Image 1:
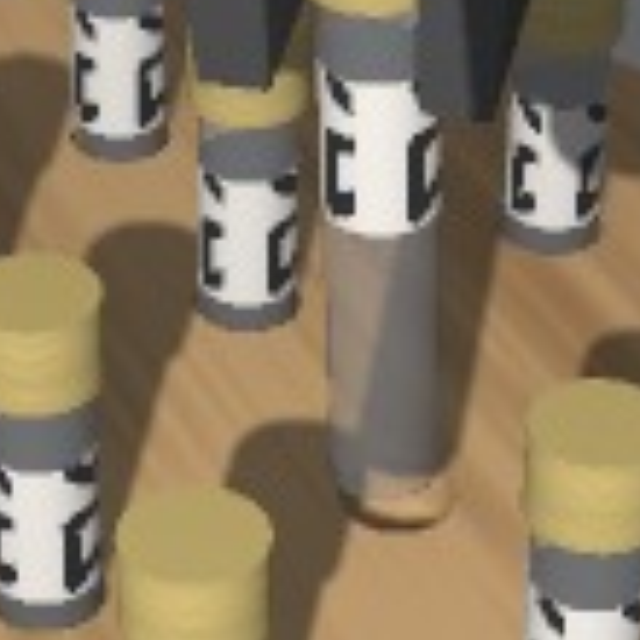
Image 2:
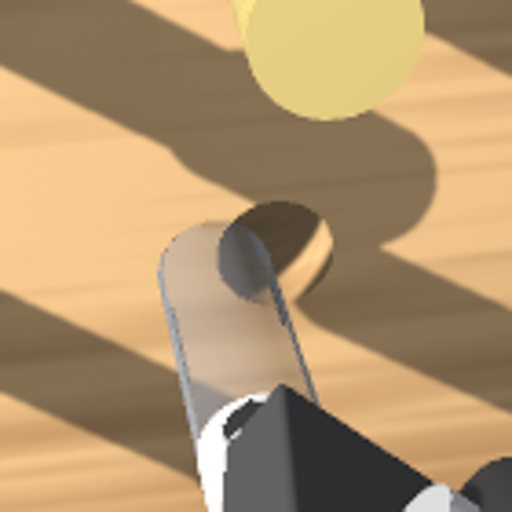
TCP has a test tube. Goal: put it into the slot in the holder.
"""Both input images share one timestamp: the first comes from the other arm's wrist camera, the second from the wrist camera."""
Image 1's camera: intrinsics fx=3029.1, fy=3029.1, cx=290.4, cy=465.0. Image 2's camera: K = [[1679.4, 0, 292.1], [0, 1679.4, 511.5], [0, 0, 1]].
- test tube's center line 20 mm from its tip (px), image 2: (245, 383)
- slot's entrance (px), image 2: (275, 254)
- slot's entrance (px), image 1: (396, 495)
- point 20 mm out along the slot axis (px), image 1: (403, 327)
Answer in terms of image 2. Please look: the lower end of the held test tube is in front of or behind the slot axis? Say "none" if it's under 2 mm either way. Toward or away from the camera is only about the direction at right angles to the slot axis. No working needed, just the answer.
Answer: in front
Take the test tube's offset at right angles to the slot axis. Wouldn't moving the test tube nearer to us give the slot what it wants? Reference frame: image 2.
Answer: No
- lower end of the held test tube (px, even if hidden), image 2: (213, 268)
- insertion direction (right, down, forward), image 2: [-0.16, -0.62, 0.77]
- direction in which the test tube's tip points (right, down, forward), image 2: [-0.17, -0.58, 0.80]
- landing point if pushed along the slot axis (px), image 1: (382, 550)
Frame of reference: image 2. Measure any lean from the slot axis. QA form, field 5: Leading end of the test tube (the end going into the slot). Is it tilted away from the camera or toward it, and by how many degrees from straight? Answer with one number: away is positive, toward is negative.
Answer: 2°
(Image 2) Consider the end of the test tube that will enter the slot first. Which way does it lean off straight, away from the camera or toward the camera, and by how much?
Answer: Away from the camera, 2°
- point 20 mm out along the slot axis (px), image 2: (310, 367)
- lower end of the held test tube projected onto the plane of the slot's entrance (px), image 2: (200, 216)
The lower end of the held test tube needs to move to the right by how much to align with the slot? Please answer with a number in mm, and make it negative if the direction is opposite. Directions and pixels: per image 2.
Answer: 5.9
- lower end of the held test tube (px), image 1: (384, 470)
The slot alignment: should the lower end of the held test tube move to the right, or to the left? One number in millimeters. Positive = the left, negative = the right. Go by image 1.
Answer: -1.2
